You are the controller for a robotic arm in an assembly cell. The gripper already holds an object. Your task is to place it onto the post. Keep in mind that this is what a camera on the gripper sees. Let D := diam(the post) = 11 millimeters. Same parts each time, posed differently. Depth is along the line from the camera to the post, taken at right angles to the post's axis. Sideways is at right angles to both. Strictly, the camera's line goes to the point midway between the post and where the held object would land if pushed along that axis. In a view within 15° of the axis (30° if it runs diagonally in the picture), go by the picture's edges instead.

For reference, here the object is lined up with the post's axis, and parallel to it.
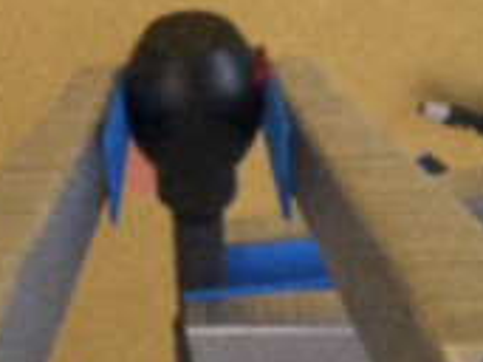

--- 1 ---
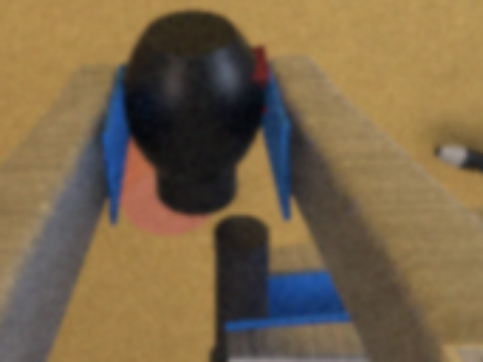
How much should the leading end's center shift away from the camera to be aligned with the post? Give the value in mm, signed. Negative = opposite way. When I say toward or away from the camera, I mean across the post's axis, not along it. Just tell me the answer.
-6.5
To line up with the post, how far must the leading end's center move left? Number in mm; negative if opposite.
-8.9
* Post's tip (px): (241, 231)
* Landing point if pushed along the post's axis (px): (197, 210)
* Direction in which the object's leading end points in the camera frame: [0.10, 0.84, 0.54]
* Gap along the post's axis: 5.3 mm

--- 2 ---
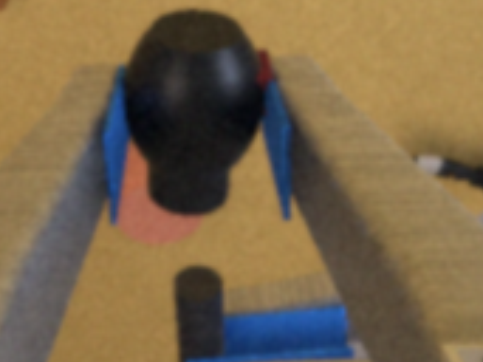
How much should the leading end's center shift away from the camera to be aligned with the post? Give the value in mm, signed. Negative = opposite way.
3.2
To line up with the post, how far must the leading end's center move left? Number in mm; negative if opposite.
-1.2
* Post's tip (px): (197, 282)
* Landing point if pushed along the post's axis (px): (192, 293)
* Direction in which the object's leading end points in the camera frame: [0.02, 0.85, 0.52]
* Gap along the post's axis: 28.8 mm

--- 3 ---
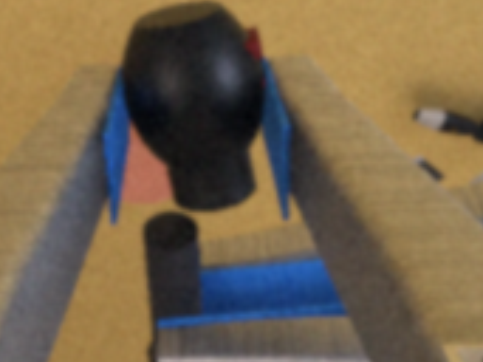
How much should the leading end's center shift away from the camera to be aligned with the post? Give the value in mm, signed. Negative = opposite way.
-6.1
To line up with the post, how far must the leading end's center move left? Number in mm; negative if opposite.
9.0
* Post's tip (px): (170, 230)
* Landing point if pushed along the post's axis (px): (215, 207)
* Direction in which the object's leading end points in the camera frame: [0.23, 0.93, 0.27]
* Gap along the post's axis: 3.8 mm

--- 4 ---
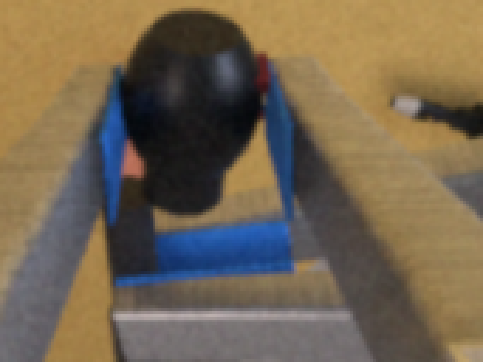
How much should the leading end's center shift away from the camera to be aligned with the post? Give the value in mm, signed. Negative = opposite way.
1.5
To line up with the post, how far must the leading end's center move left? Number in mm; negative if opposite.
11.5
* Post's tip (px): (125, 193)
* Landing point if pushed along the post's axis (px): (182, 193)
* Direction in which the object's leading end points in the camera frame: [-0.01, 0.84, 0.54]
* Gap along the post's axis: 1.1 mm

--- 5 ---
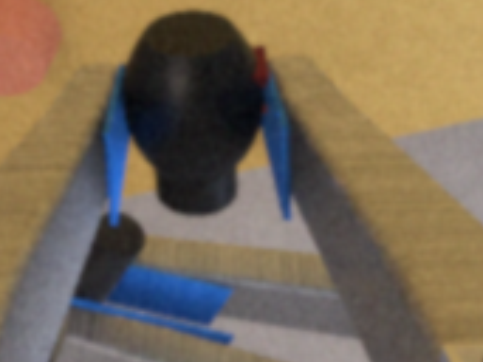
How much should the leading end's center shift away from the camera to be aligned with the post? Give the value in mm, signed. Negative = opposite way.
-8.2
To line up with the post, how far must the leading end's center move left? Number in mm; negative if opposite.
7.2
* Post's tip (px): (121, 233)
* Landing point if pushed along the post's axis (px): (165, 230)
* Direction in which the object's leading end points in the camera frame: [0.10, 0.84, 0.54]
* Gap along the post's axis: 15.0 mm

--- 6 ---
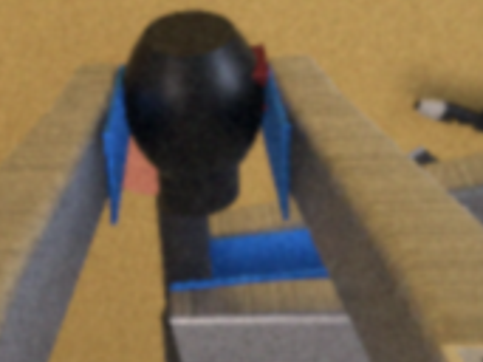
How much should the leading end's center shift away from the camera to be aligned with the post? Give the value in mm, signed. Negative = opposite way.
2.3
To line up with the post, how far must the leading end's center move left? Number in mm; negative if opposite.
3.7
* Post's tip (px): (181, 198)
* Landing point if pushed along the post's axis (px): (200, 205)
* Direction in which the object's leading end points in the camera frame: [0.12, 0.84, 0.53]
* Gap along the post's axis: 4.3 mm

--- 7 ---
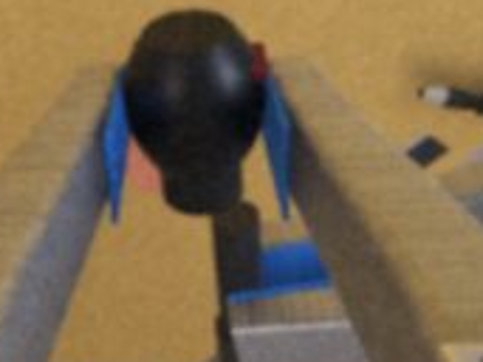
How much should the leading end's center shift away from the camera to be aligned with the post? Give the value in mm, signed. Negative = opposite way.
9.1
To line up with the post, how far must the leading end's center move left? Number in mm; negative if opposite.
-6.3
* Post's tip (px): (235, 215)
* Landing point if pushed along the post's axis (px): (208, 247)
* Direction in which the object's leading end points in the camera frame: [0.14, 0.85, 0.51]
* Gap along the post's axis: 16.3 mm
